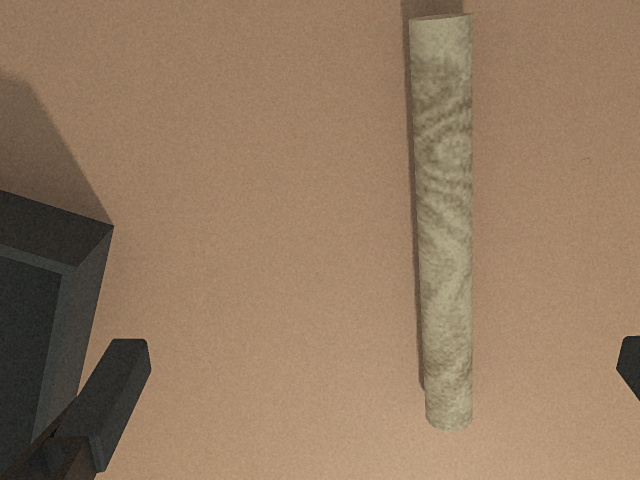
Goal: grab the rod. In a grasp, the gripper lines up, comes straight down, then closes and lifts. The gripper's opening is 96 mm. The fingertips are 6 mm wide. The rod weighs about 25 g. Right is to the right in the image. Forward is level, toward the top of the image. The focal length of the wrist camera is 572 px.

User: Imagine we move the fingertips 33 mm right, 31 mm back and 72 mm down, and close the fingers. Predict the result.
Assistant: The fingers miss it, and close on air.

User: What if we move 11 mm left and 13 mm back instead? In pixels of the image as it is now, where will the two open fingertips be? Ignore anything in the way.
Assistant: (106, 406) and (552, 404)

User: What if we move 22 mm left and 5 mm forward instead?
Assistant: (37, 332) and (511, 329)

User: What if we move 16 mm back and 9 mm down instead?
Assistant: (169, 388) and (585, 386)

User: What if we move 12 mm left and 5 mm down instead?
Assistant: (102, 339) and (550, 337)

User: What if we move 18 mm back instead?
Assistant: (160, 420) and (600, 419)
